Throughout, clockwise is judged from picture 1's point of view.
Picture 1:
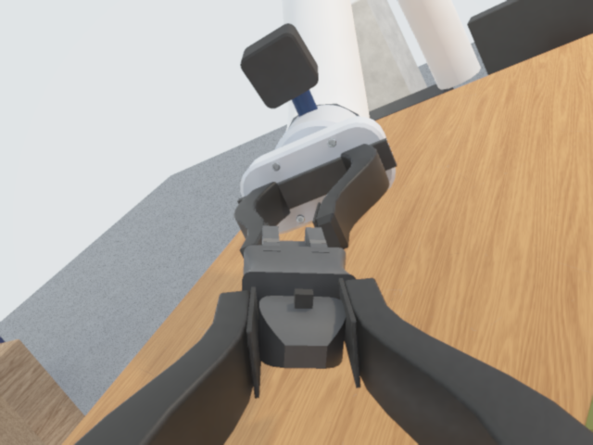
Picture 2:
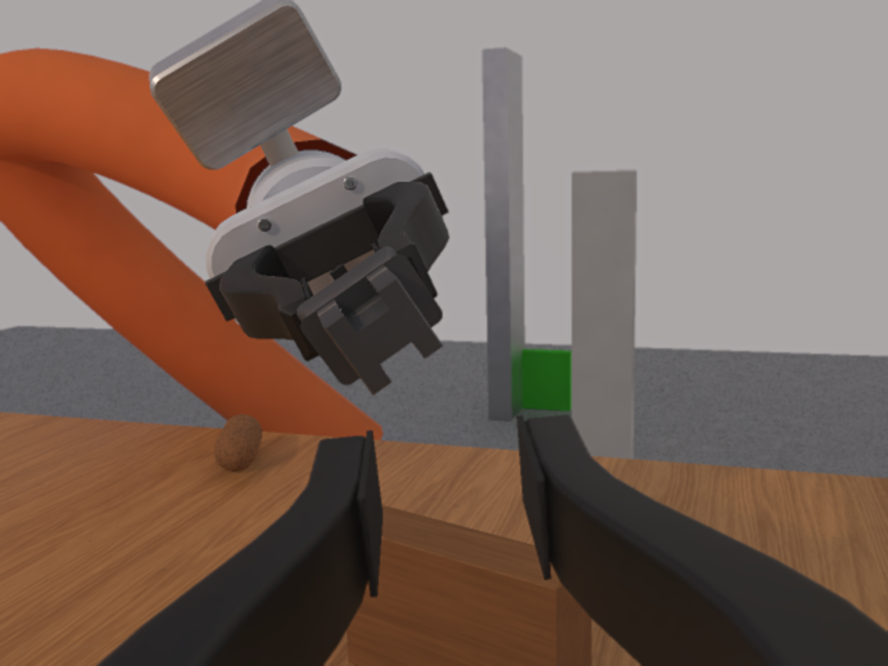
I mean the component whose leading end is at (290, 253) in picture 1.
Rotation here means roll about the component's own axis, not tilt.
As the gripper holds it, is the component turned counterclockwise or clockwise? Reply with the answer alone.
clockwise

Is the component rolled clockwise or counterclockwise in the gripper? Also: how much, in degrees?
clockwise, 8 deg
